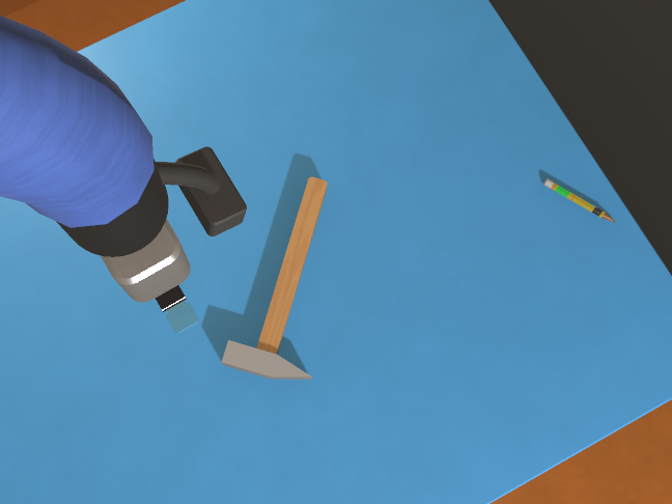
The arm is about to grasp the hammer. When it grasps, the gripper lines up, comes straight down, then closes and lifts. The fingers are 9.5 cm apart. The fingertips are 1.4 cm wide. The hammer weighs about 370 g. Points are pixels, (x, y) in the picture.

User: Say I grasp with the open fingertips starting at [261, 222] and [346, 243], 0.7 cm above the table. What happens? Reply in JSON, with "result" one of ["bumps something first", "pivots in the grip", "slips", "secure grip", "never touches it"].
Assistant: {"result": "pivots in the grip"}
